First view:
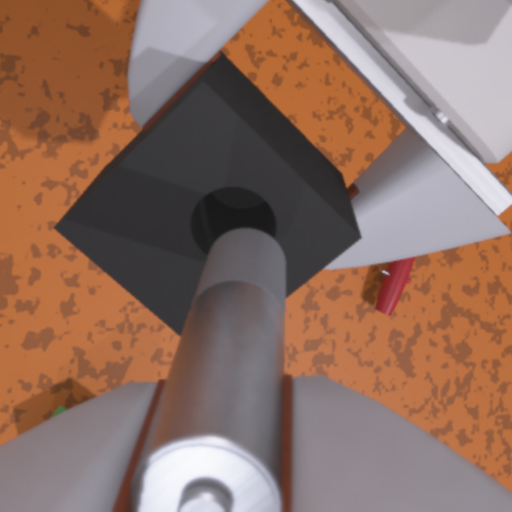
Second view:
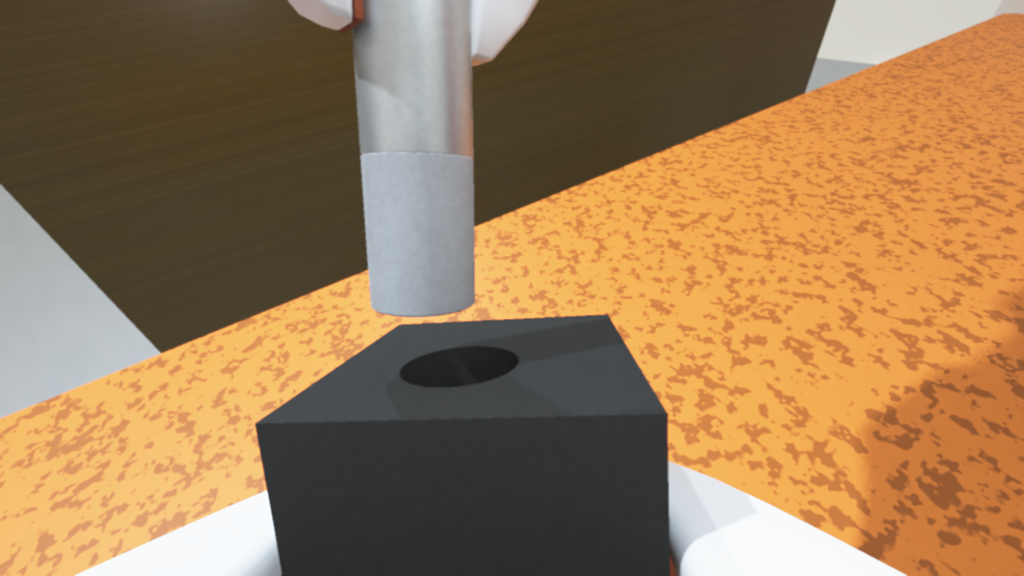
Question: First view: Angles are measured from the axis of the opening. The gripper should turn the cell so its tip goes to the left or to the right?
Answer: So the tip goes to the left.
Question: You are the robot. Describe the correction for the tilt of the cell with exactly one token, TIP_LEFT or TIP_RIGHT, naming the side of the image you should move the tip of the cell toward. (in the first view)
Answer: TIP_LEFT
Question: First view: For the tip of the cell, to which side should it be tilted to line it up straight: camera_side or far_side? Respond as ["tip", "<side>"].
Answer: ["tip", "camera_side"]
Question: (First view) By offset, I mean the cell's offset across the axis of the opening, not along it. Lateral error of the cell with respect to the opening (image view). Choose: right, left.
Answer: Right
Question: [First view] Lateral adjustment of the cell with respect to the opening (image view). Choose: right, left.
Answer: Left
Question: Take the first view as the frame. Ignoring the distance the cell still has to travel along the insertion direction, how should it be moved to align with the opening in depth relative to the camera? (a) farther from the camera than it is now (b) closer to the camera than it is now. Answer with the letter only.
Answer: b
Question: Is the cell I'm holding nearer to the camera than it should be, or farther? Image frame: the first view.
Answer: It's farther than it should be.
